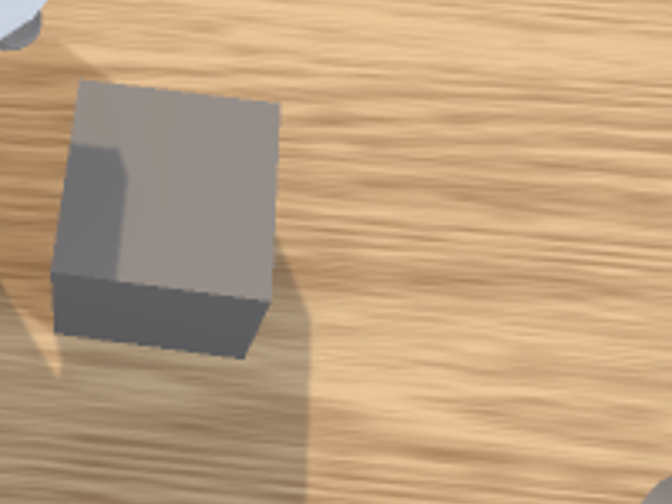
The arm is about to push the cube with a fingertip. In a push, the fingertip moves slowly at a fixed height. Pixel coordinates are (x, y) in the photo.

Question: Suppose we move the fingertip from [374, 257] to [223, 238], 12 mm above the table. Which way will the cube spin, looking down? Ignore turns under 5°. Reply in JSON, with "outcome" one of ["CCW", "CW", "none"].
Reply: {"outcome": "none"}
